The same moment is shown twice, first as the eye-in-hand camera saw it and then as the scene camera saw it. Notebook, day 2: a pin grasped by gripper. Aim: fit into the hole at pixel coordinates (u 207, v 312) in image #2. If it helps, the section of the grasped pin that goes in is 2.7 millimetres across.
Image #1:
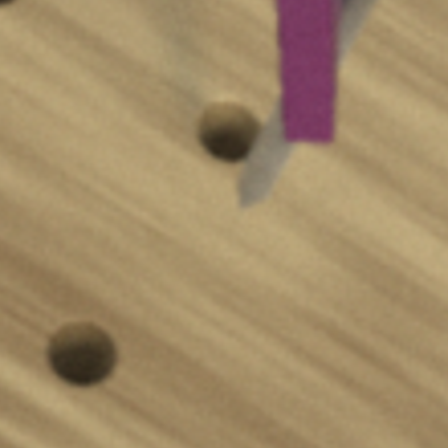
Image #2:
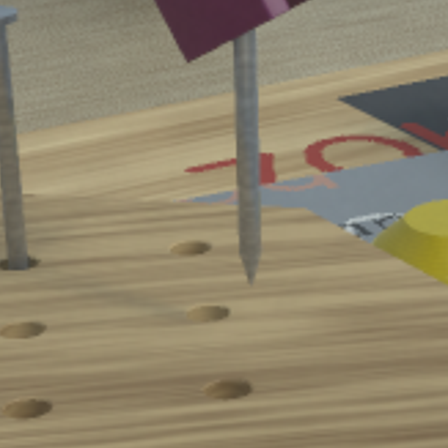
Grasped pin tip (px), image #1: (241, 208)
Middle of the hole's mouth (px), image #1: (230, 130)
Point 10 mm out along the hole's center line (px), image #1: (248, 76)
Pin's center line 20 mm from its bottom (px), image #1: (309, 81)
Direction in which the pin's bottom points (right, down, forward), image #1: [-0.31, 0.25, 0.92]
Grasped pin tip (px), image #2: (251, 284)
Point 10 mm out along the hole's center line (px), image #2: (203, 236)
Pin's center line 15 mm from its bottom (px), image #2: (247, 161)
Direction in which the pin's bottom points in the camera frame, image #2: [0.02, 0.96, 0.28]
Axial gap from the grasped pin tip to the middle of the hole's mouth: 6.4 mm
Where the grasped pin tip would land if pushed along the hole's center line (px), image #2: (253, 333)
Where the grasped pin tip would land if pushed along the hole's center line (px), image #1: (230, 237)
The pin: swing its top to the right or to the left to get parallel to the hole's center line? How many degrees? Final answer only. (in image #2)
1 degree left
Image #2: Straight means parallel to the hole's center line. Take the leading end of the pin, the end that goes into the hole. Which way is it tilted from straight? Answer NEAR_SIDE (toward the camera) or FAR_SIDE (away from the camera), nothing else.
NEAR_SIDE
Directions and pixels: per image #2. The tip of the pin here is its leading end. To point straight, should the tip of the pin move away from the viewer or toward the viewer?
away
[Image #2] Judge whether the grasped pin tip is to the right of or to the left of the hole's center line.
Right
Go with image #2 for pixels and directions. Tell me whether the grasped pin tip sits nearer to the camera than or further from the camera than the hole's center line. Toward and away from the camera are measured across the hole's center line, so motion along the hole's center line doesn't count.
Nearer
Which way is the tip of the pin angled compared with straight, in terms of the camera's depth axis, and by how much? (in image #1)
Toward the camera, 5°
